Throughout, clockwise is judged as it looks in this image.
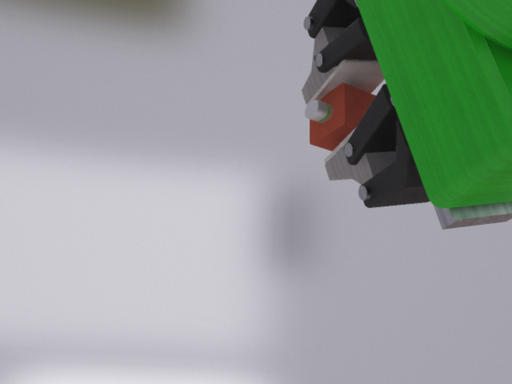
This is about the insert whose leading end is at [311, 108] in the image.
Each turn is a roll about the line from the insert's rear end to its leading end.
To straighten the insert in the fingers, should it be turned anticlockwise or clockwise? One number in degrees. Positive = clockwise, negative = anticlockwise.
-7
